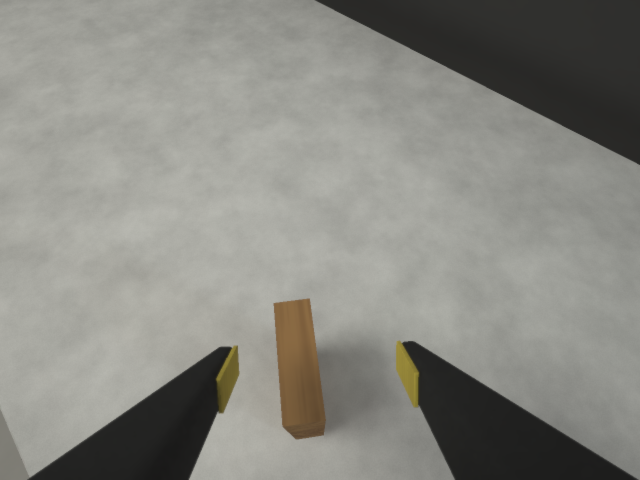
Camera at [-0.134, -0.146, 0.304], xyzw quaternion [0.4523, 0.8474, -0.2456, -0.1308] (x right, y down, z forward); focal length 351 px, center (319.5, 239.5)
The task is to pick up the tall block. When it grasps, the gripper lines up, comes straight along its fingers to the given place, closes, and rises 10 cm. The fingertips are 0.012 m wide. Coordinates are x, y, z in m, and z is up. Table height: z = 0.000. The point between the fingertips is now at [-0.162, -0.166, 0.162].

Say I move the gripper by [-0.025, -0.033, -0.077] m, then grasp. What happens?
It's held firmly, and lifts cleanly.

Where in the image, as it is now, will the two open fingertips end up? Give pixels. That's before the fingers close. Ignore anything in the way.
[249, 326] and [346, 324]

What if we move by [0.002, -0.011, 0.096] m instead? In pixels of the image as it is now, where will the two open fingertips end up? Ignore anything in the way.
[68, 193] and [431, 185]
